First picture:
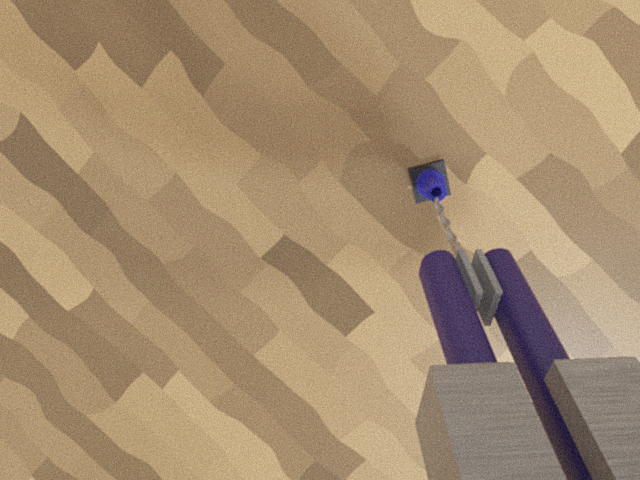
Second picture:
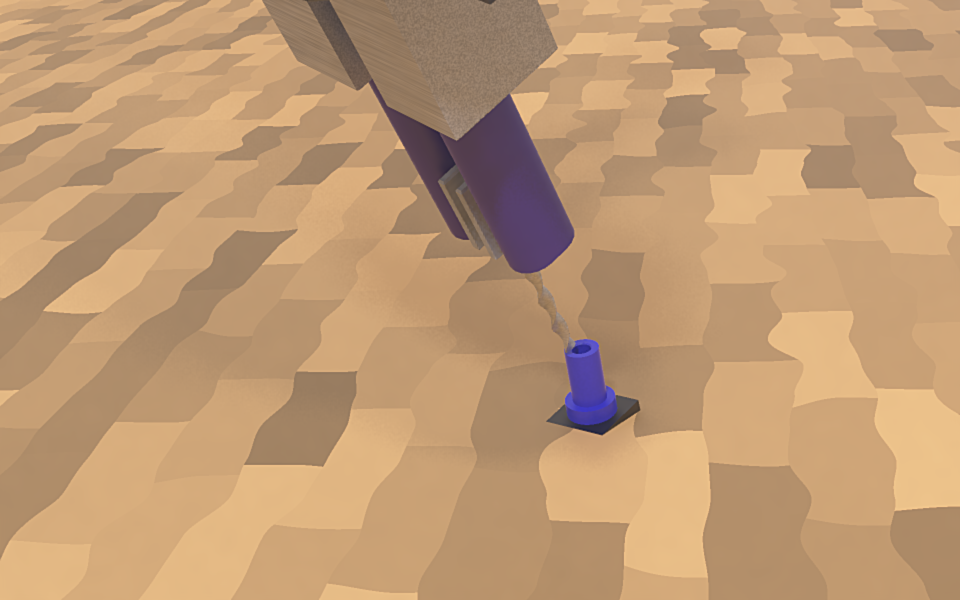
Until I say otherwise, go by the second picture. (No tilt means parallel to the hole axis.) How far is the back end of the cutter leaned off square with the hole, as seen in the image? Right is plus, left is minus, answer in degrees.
-12°
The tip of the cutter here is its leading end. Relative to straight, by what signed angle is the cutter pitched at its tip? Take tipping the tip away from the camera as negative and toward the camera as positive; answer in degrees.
-17°
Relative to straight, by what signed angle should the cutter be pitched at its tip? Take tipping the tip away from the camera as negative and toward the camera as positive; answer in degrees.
+17°
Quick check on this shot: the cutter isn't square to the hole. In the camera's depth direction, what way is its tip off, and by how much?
Away from the camera, 17°
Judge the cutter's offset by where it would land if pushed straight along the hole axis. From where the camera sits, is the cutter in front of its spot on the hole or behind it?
in front
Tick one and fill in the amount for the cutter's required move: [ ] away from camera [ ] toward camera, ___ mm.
Away from camera, 1.7 mm
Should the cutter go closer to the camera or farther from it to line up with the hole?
Farther
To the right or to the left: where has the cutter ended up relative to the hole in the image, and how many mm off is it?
To the left, 2.7 mm
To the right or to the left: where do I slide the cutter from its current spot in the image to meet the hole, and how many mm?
To the right, 2.7 mm
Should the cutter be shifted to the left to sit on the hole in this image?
No
